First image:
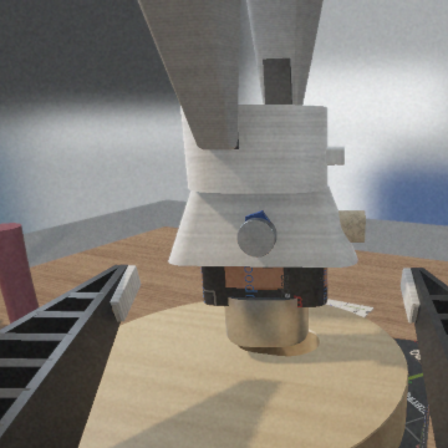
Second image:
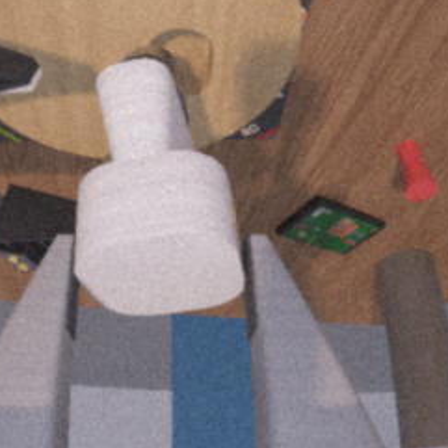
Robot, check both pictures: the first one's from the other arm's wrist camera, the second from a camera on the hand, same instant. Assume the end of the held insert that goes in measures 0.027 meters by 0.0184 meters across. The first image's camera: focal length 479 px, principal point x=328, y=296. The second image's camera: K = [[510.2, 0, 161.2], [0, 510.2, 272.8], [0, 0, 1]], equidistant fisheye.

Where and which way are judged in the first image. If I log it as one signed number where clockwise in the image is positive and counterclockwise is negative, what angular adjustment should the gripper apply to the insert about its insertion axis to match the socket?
14°
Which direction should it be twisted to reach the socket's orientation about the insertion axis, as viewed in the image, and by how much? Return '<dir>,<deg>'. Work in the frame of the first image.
clockwise,14
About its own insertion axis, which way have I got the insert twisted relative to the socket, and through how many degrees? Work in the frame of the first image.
Counterclockwise, through 14 degrees.
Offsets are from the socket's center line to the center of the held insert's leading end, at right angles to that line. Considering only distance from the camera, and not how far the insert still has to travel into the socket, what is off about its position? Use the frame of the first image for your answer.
It is too close to the camera
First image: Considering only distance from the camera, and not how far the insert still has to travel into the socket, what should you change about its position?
Move it farther from the camera
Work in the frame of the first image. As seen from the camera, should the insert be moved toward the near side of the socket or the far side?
far
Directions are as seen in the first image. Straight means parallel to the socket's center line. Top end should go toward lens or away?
toward
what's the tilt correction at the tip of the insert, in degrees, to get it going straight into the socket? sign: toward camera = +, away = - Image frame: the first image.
-2°
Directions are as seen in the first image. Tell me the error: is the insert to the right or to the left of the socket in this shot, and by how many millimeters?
To the left, 3 millimeters
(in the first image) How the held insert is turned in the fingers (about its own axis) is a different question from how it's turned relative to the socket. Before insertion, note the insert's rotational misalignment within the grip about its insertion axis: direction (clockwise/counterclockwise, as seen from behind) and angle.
Counterclockwise, 14°
